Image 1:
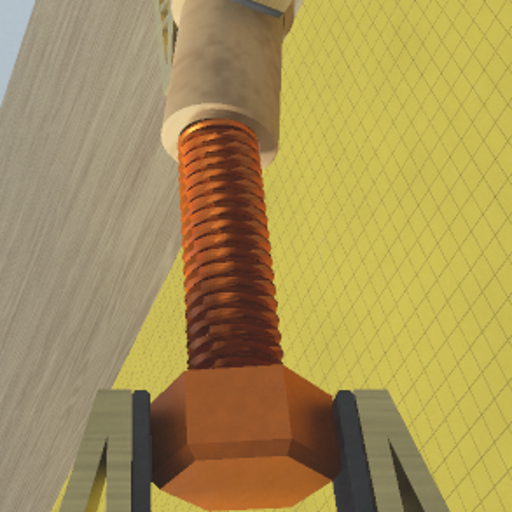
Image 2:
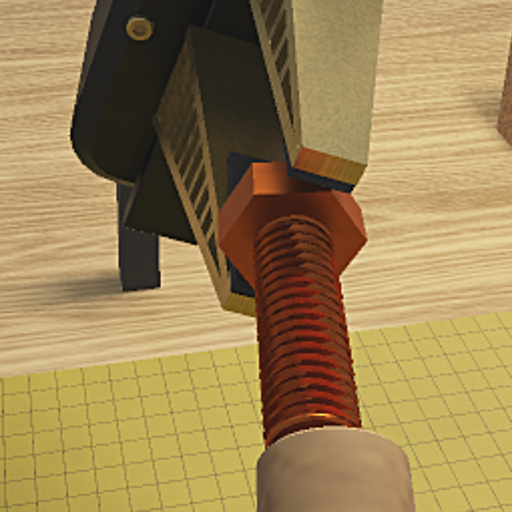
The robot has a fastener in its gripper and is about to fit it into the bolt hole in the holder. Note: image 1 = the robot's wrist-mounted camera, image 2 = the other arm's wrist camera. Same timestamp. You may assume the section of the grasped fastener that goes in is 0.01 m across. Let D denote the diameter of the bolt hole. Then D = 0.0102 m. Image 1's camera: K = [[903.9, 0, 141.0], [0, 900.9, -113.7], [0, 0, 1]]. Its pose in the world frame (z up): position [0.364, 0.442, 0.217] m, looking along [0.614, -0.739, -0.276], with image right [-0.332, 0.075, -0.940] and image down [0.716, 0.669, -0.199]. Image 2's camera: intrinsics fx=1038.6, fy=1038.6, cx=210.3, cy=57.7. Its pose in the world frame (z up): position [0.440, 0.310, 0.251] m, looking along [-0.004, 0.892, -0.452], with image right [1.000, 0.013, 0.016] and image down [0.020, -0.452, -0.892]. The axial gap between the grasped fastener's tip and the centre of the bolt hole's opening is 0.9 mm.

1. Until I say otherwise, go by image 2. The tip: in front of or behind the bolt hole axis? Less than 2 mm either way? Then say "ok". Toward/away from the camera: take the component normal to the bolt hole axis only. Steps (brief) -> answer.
Image 2: tip at (314, 451), bolt hole at (332, 464)
Image 1: tip at (217, 140), bolt hole at (219, 144)
Let g be the gap along the axis, d the offset away from image 2's camera, and s the offset to the right in image 2
s ≈ -1.6 mm
In image 2 it looks 1.3 mm out along the axis: 0.88 g - 0.47 d = 1.3
In image 1 it looks -0.2 mm across the axis (right is positive): 0.9 d - 0.44 s = -0.2
Solving: g = 0.9 mm, d = -1.0 mm
So: ok
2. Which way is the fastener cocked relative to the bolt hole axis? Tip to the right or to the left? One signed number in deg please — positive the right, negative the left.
2
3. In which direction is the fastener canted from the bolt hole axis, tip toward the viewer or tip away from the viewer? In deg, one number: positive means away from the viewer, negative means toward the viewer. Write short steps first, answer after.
Tip at (314, 451)
30 mm back along its center line: (292, 241)
If it were straight, that would be at (299, 213)
The difference has a component of 25.1 px away from the viewer
At about 5.47 px/mm, that's 25.1 / 5.47 = 4.6 mm
Its rear end leans asin(4.6 / 30) = 9° that way, so its tip points toward the viewer
So: -9
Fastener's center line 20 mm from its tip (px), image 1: (230, 303)
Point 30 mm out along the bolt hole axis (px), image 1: (194, 397)
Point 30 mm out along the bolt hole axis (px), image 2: (313, 224)
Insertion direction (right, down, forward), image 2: [-0.02, 0.65, -0.76]
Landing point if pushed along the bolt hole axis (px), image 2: (315, 459)
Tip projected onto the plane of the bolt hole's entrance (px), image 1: (218, 135)
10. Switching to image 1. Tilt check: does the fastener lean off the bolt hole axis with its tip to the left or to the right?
Left
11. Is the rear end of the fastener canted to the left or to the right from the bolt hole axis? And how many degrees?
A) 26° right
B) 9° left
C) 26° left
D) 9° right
D
